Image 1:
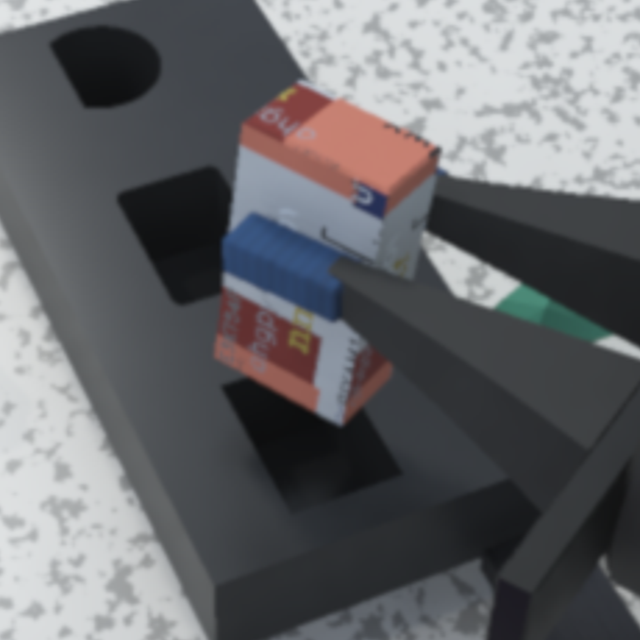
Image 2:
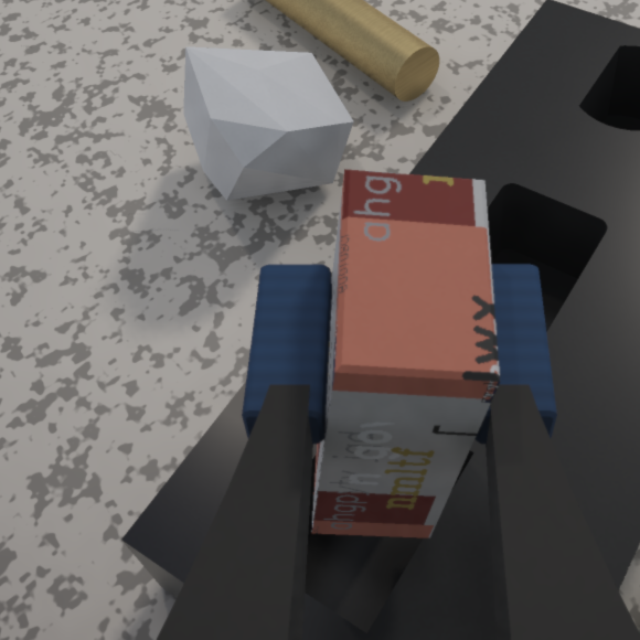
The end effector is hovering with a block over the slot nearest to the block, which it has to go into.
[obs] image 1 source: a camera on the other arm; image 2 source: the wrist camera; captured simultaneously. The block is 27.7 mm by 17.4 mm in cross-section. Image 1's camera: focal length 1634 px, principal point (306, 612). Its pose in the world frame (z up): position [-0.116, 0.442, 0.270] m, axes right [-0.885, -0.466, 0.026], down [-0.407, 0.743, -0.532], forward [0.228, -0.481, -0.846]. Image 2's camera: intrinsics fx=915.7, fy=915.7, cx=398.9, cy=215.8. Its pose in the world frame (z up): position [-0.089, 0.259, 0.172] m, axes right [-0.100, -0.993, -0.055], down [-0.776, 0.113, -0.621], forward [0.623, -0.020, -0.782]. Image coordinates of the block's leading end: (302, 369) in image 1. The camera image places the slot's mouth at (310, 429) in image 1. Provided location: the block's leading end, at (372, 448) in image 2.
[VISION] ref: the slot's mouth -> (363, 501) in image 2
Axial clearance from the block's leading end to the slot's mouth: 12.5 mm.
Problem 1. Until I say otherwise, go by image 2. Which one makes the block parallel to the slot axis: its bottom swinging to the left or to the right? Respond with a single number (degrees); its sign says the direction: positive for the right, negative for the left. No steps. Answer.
9.9
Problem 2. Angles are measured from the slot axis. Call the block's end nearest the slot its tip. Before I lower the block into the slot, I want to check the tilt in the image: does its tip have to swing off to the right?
Yes
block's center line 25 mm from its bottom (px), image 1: (321, 260)
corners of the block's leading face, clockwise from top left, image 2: (324, 369), (422, 375), (425, 535), (316, 530)
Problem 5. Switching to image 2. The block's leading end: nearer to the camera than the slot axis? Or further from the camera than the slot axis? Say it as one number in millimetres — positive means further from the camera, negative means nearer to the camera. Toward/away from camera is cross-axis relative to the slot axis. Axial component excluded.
3.1
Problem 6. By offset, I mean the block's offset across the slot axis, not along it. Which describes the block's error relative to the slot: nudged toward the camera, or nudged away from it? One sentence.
It's nudged away from the camera.
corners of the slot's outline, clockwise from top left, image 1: (219, 385), (328, 349), (404, 474), (291, 514)
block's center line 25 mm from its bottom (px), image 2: (391, 372)
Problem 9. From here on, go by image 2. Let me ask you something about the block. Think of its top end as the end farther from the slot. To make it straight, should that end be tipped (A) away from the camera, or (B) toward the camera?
A
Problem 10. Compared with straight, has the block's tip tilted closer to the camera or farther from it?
Farther from the camera.
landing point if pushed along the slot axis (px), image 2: (378, 479)
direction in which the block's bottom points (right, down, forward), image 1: [-0.13, 0.64, 0.76]
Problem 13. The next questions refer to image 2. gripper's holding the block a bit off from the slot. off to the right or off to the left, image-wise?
to the right
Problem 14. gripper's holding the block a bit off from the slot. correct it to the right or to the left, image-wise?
to the left
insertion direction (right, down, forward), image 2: [0.05, 0.62, 0.78]
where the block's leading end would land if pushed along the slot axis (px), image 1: (300, 412)
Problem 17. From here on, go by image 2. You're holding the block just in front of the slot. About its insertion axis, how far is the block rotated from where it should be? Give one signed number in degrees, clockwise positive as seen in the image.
-31.8°
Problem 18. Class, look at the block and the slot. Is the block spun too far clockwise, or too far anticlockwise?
anticlockwise
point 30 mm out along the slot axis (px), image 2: (344, 420)
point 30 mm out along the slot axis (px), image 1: (315, 321)
